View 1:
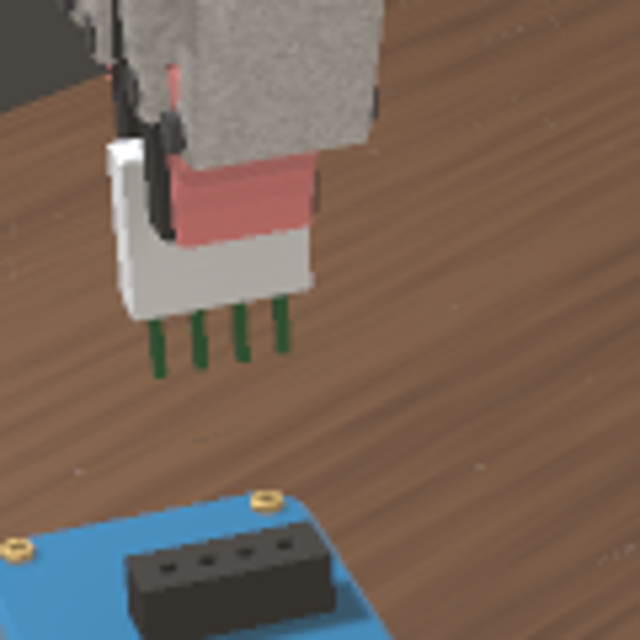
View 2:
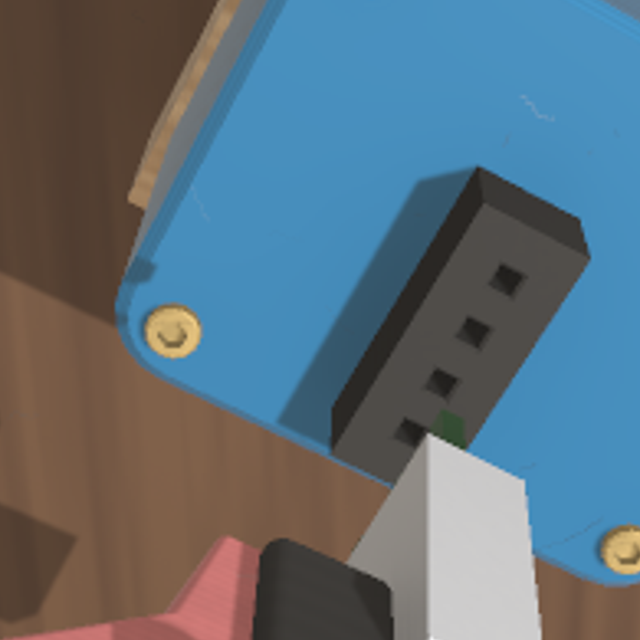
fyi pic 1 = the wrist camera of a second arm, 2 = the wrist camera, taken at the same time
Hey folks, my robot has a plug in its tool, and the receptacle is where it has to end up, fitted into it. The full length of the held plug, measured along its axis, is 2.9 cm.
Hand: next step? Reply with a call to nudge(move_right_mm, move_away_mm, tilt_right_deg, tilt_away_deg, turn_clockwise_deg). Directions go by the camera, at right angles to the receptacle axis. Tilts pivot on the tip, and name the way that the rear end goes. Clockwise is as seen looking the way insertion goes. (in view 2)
nudge(5.5, 4.0, 1, 1, 0)
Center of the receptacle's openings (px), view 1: [227, 555]
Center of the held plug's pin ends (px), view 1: [221, 363]
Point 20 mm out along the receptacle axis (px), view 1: [216, 414]
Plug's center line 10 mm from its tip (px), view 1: [216, 287]
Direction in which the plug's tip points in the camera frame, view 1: [0.05, 0.86, 0.50]
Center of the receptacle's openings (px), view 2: [456, 360]
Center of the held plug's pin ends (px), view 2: [386, 518]
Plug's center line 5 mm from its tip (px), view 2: [384, 561]
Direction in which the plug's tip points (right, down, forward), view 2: [0.02, -0.45, 0.89]
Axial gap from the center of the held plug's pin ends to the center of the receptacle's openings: 30.0 mm
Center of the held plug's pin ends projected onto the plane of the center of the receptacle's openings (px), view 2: [384, 318]
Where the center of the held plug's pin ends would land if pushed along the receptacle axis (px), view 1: [238, 581]
